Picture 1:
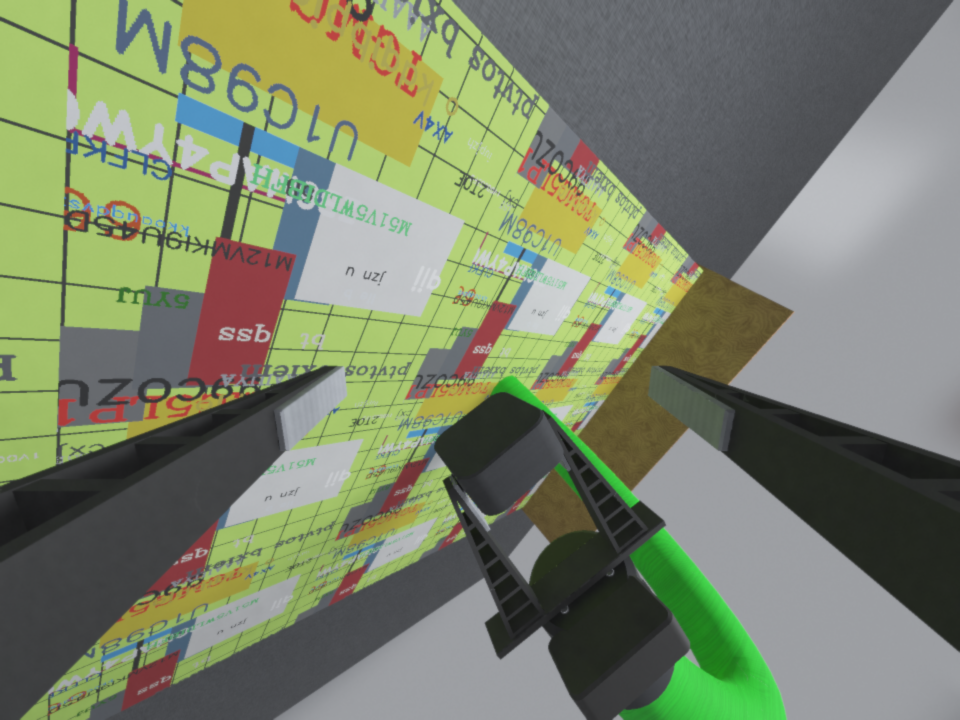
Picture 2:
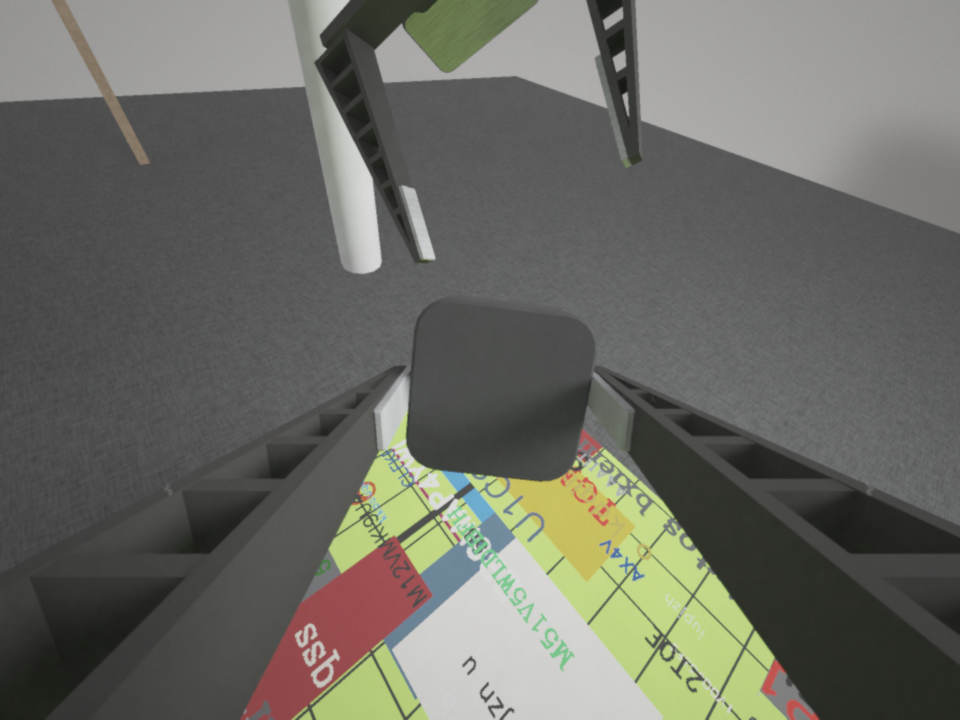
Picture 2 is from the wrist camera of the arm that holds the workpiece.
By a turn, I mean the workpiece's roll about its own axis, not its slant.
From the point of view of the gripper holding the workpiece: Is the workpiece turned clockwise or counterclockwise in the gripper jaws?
clockwise

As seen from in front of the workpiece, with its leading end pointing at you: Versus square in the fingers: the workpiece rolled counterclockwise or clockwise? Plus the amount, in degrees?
counterclockwise, 7°

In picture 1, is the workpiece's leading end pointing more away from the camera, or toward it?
toward

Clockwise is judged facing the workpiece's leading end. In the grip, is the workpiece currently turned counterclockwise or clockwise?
counterclockwise

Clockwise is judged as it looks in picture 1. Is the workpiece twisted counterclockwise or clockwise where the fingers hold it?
counterclockwise

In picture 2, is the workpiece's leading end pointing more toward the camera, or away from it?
away
